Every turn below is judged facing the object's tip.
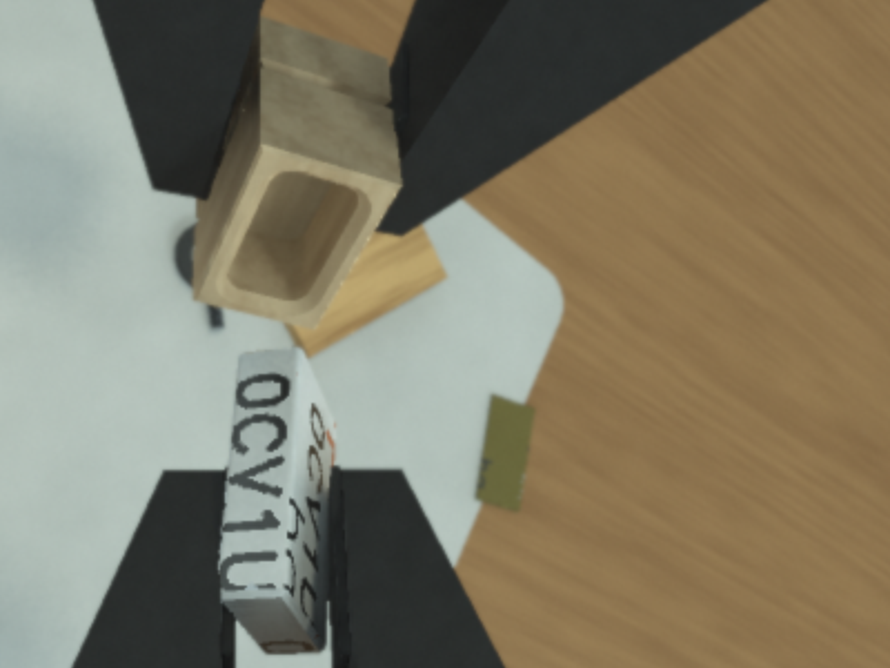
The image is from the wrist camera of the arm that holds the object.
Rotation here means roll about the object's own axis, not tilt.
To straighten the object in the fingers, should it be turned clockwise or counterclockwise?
Counterclockwise
